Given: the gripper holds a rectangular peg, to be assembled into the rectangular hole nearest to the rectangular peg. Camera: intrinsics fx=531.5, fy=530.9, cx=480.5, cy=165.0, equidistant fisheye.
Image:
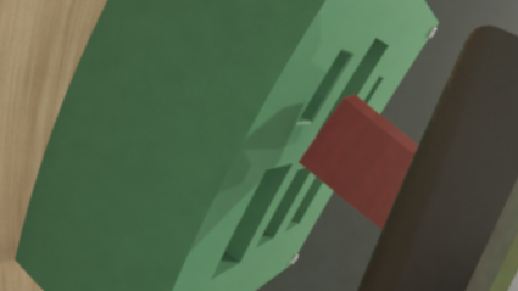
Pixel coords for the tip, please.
(326, 127)
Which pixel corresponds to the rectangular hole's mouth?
(325, 88)
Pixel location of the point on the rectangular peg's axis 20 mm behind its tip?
(385, 174)
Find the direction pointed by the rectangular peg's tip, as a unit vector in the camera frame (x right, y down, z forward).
[-0.78, -0.62, -0.10]
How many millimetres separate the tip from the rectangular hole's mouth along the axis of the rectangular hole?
6.3 mm
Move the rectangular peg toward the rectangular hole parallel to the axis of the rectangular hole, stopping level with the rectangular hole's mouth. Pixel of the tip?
(308, 114)
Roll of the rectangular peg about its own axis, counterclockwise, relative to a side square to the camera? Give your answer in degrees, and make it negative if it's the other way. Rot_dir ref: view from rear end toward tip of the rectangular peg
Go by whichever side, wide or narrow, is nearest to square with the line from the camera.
18
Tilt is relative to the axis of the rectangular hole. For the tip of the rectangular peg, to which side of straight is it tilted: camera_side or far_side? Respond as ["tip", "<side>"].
["tip", "camera_side"]
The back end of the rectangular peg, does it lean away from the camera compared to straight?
Yes
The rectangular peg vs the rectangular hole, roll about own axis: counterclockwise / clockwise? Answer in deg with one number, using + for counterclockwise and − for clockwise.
6
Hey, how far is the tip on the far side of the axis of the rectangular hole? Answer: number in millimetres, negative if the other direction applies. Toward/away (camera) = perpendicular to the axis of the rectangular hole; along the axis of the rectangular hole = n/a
0.0
